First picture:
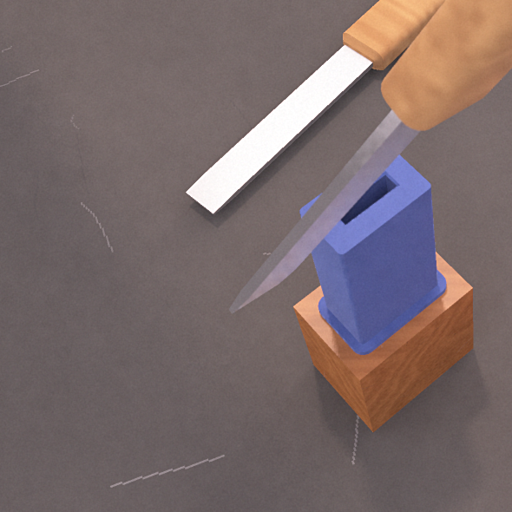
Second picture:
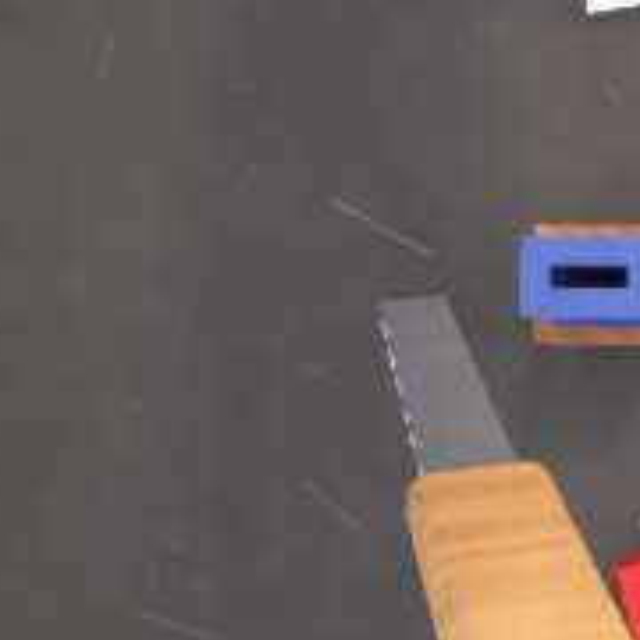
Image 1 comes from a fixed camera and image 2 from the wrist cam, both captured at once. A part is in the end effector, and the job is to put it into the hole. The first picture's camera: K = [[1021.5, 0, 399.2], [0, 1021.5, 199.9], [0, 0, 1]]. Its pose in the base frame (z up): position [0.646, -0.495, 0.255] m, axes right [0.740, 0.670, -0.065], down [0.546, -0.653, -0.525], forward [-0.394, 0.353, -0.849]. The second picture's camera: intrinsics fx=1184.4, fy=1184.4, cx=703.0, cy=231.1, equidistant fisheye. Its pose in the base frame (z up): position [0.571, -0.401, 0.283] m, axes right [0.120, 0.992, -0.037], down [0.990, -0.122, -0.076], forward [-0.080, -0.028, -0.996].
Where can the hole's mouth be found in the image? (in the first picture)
(365, 198)

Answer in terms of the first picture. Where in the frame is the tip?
(254, 296)

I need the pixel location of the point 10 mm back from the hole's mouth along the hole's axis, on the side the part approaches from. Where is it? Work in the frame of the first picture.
(360, 171)

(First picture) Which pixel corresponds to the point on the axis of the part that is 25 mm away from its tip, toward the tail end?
(304, 239)

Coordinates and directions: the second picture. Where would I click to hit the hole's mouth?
(587, 277)

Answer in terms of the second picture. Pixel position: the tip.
(411, 300)

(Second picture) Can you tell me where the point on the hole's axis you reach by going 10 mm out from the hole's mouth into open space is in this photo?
(579, 274)

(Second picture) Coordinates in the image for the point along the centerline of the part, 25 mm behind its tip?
(428, 354)

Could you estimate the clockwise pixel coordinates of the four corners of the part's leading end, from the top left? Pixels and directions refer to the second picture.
(377, 300), (444, 295), (444, 300), (377, 306)

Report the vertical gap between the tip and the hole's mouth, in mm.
3.9

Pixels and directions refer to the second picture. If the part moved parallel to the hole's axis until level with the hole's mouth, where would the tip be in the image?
(417, 301)

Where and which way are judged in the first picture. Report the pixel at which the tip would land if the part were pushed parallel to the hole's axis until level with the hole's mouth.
(258, 305)

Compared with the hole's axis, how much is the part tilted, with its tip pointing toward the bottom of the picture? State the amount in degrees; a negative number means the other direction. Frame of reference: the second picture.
-19.9

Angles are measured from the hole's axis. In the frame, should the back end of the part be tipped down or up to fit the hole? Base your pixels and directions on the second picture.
up

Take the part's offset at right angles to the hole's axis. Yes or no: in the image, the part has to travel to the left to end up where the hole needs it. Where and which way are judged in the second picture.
No

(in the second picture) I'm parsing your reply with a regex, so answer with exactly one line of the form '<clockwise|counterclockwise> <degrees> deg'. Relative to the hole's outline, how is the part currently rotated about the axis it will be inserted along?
counterclockwise 2.4 deg

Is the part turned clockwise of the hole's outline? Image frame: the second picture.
No.

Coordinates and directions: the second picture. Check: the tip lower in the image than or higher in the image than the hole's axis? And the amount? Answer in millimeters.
4.3 mm lower

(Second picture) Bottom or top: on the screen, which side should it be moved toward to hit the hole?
top

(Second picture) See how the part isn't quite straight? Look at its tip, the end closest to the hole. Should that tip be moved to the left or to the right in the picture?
Right
